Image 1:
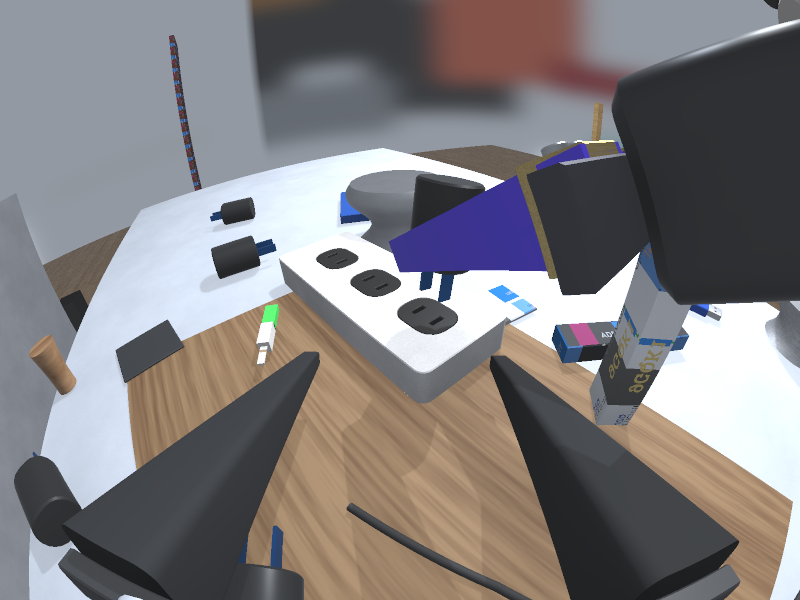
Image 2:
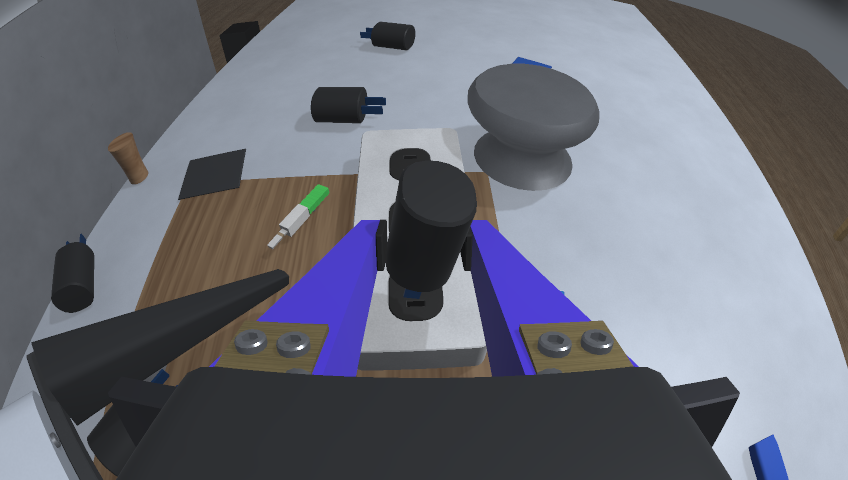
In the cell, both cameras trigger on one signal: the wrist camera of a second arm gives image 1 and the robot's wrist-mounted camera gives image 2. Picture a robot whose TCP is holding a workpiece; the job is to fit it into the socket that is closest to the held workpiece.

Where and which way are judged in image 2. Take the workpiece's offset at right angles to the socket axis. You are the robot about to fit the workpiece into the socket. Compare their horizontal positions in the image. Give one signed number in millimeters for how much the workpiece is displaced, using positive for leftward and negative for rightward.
+1.4 mm
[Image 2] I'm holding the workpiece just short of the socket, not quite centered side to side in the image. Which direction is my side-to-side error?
Leftward.
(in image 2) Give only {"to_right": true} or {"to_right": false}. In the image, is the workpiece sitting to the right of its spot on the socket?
{"to_right": false}
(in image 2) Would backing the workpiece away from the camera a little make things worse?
No
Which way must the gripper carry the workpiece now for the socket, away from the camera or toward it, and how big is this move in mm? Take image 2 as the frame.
Away from the camera, 6.3 mm.
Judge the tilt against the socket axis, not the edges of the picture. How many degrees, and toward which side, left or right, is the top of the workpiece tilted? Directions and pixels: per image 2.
11 degrees, right
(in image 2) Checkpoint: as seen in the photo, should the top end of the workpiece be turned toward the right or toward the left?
left
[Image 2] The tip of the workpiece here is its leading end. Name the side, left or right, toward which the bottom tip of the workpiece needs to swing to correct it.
right
